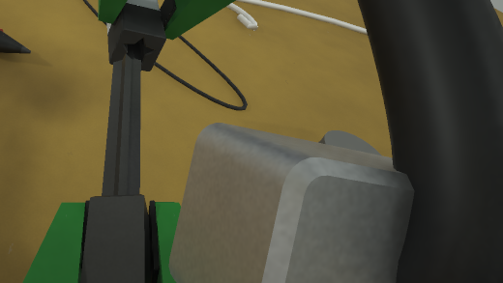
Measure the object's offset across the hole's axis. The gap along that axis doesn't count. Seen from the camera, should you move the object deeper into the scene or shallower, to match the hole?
Deeper
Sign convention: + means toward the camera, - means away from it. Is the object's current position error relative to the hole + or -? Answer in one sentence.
The error is +.
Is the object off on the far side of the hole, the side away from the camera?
No
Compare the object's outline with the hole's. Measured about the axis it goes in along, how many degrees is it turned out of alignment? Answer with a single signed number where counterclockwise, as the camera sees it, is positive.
+26 degrees
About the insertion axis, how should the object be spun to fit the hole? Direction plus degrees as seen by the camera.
CW 26°
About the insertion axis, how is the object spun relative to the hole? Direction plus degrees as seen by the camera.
CCW 26°
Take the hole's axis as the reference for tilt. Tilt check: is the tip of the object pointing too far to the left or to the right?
right
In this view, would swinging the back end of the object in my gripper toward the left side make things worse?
Yes
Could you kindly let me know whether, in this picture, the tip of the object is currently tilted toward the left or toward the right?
The tip is tilted toward the right.
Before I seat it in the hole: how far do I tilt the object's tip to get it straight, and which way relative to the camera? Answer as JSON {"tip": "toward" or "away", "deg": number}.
{"tip": "toward", "deg": 2}
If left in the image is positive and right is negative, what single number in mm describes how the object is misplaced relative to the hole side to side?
+4.5 mm
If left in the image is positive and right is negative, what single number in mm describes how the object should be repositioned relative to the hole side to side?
-4.5 mm
